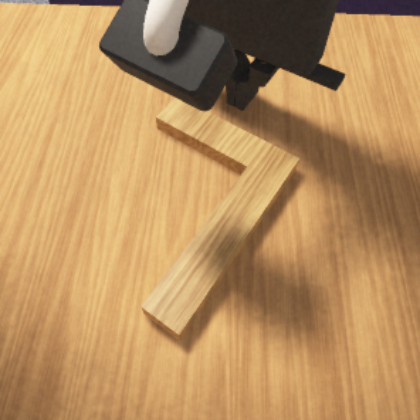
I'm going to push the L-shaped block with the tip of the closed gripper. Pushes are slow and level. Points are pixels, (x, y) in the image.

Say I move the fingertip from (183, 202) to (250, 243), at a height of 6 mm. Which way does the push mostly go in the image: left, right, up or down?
right

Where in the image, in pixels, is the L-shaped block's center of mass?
(220, 191)

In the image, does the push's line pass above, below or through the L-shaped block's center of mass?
Below it

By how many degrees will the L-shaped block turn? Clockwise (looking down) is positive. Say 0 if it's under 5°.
-14
